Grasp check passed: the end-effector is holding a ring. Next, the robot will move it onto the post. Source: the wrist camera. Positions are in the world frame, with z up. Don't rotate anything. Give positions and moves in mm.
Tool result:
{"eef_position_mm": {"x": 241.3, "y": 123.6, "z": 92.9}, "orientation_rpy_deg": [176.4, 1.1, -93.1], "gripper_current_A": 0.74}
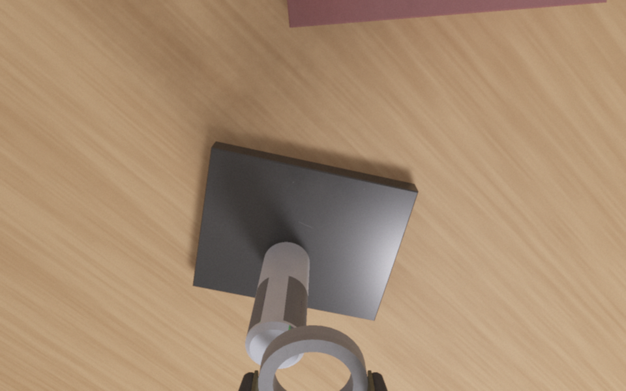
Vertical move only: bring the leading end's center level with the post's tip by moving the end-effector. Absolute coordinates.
{"x": 241.3, "y": 123.6, "z": 80.2}
